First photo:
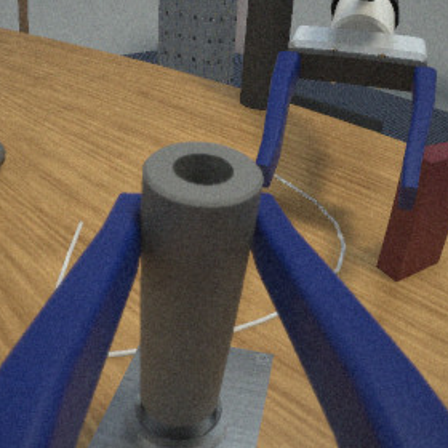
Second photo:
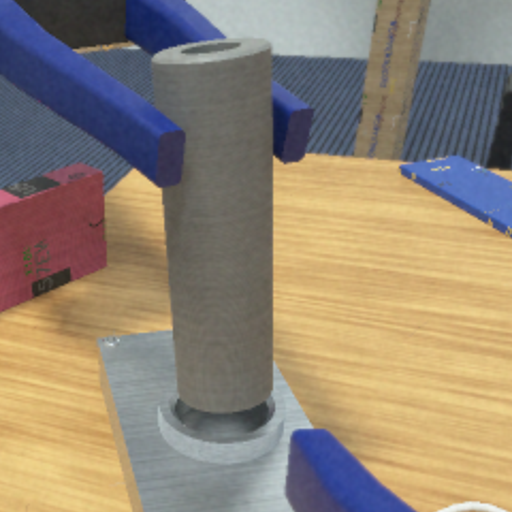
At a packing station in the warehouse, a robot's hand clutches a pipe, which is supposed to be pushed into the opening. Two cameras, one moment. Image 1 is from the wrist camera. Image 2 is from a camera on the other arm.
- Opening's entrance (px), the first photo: (178, 406)
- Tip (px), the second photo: (224, 387)
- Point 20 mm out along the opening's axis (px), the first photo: (180, 376)
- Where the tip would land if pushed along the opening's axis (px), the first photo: (178, 404)
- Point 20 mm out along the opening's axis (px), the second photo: (224, 356)
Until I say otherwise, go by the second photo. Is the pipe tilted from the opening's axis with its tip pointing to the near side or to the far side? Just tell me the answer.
Near side
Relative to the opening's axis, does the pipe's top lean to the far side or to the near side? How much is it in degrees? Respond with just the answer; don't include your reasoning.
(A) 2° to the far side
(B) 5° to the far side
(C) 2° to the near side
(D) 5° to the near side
B
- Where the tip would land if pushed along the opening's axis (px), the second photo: (223, 405)
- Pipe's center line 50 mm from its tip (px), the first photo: (188, 314)
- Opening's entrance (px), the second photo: (221, 403)
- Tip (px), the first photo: (179, 392)
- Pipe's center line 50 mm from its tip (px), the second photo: (219, 249)
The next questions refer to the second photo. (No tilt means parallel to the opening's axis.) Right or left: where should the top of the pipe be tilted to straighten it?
right
